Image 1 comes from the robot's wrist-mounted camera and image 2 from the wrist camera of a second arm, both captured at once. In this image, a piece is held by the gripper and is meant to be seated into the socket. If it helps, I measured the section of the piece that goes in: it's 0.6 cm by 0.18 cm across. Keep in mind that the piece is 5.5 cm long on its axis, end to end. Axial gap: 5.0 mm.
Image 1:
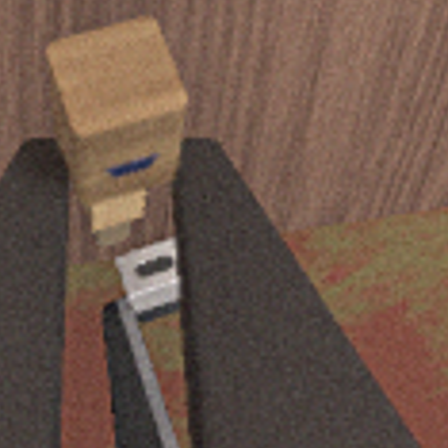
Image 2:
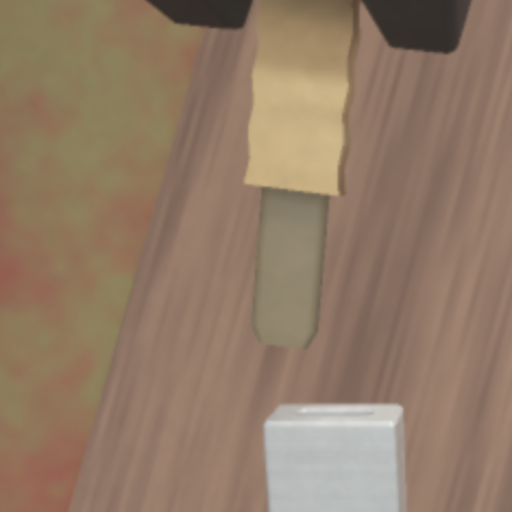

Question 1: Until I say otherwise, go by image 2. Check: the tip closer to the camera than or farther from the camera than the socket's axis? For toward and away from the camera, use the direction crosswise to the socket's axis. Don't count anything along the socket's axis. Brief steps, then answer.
Image 2: tip at (283, 345), socket at (334, 412)
Image 1: tip at (112, 240), socket at (154, 266)
Let g be the gap along the axis, d the offset away from image 2's camera, and s the offset to the right in image 2
s ≈ -4.2 mm
In image 2 it looks 6.2 mm out along the axis: 0.98 g + 0.22 d = 6.2
In image 1 it looks 5.7 mm out along the axis: 0.22 g + 0.94 d + 0.25 s = 5.7
Solving: g = 5.0 mm, d = 6.0 mm
So: farther
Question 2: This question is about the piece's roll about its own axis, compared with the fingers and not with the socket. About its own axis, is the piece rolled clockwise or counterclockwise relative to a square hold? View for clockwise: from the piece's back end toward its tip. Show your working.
Across its tip, its midline runs from (259, 342) to (306, 348)
Square in the fingers, that would run from (261, 341) to (304, 349)
So it's rolled about 18° counterclockwise
So: counterclockwise
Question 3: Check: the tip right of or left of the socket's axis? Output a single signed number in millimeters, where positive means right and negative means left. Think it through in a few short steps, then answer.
Tip at (283, 345), socket at (334, 412)
Gap along the axis ≈ 5.0 mm
Pushed straight in, it lands at (286, 399)
Its miss has a component of 47.2 px left
Scale that way ≈ 11.21 px/mm
Offset = 47.2 / 11.21 = 4.2 mm
So: -4.2
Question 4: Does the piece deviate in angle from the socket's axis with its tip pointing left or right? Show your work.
Tip at (283, 345)
20 mm back along its center line: (301, 118)
If it were straight, that would be at (269, 116)
The difference has a component of 32.6 px right
At about 11.65 px/mm, that's 32.6 / 11.65 = 2.8 mm
Its back end leans asin(2.8 / 20) = 8° that way, so its tip points left
So: left
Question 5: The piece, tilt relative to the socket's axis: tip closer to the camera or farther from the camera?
closer
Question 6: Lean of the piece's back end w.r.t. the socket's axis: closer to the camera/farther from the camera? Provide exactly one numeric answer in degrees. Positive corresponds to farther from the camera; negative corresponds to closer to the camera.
4
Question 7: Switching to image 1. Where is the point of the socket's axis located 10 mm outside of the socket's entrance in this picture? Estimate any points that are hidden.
(150, 252)
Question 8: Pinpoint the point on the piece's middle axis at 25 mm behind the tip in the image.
(113, 178)
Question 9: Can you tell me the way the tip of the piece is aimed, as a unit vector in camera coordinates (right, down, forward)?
[0.00, 0.46, 0.89]
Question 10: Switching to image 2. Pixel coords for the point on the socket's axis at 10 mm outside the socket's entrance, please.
(328, 299)
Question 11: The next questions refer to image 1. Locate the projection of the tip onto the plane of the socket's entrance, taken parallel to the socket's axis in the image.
(115, 247)
